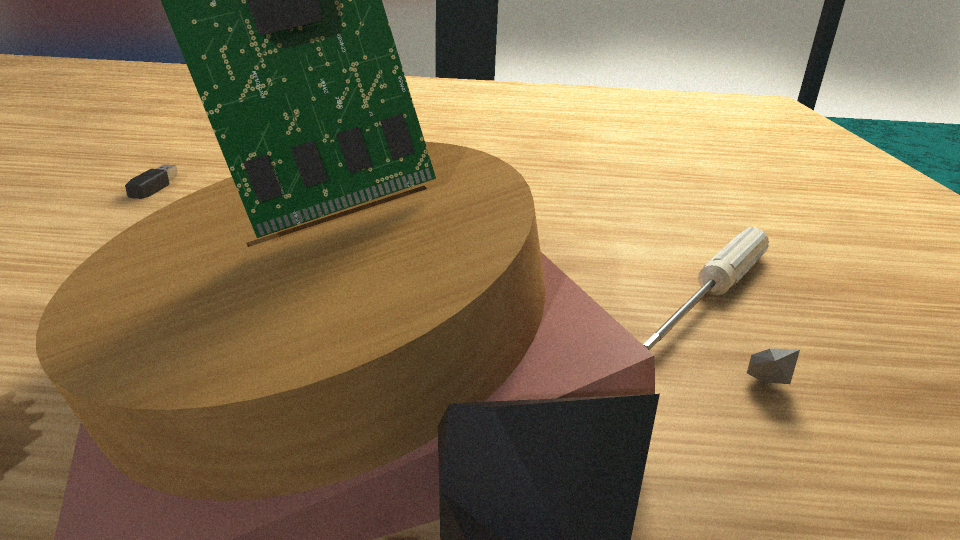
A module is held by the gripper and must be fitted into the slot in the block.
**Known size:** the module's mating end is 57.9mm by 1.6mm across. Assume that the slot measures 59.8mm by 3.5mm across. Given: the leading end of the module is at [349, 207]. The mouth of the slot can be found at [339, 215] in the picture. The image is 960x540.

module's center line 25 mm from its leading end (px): [321, 128]
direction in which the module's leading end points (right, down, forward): [0.27, 0.92, 0.29]
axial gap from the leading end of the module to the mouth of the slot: 0.005 m
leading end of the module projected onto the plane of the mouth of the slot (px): [353, 220]

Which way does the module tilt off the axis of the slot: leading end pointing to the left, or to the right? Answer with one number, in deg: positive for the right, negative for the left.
+2

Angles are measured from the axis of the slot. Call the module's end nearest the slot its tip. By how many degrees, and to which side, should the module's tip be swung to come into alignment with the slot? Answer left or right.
2 degrees, left

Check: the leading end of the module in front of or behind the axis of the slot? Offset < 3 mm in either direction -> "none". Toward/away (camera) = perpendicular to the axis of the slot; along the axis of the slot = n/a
in front

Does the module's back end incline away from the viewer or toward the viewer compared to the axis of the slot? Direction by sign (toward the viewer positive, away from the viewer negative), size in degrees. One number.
-16

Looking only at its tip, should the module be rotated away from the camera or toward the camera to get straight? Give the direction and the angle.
Away from the camera, 16°

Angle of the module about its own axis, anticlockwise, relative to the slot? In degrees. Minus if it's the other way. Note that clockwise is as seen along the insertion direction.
0
